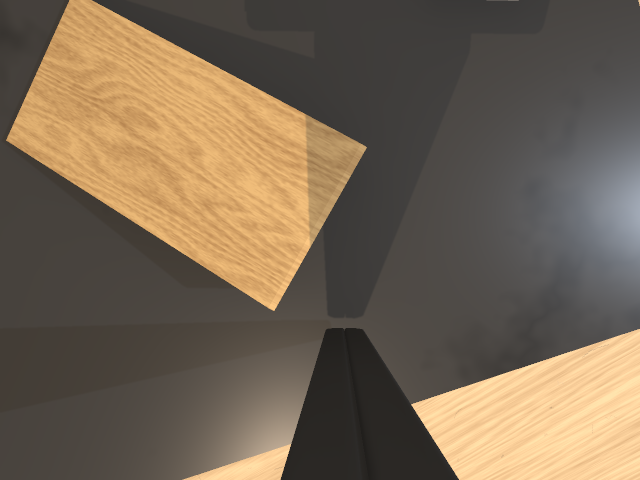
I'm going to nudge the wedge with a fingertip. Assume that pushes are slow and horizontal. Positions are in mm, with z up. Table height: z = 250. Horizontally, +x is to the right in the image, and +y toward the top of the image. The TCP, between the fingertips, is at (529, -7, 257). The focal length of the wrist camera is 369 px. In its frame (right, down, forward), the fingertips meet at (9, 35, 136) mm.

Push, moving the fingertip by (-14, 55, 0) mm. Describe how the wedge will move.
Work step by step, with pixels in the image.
The push goes from (344, 334) to (304, 182).
In the image, it goes mostly up.
The center of mass is at (215, 167).
The push's line passes right of the center of mass.
Pushing up, right of the center of mass, turns it counterclockwise.
Answer: It slides, and turns counterclockwise by about 15° (seen from above).

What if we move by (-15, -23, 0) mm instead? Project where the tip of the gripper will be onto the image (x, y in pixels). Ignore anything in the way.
(304, 393)

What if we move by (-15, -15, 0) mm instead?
(303, 373)
